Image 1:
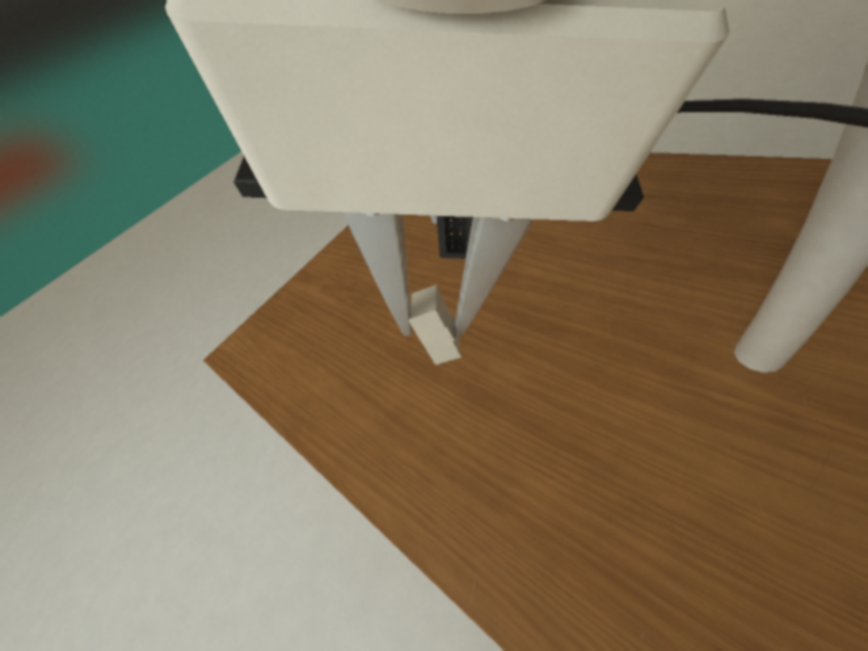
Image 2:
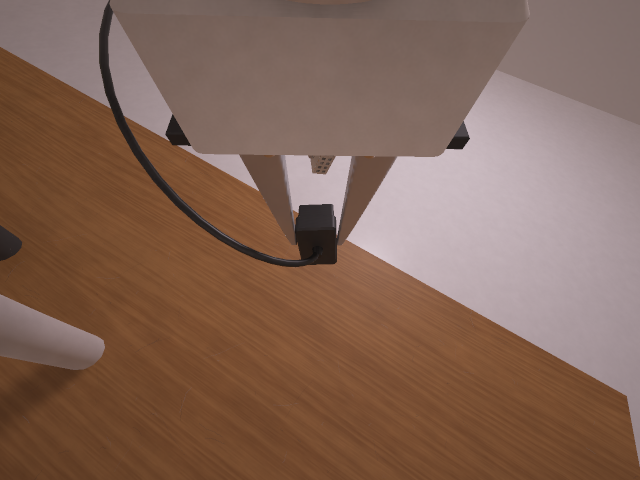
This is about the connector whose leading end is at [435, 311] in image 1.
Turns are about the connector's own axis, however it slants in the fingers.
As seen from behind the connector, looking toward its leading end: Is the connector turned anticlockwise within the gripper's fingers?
yes
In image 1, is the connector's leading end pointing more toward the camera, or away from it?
away
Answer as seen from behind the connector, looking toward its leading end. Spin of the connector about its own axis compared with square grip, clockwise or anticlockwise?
anticlockwise
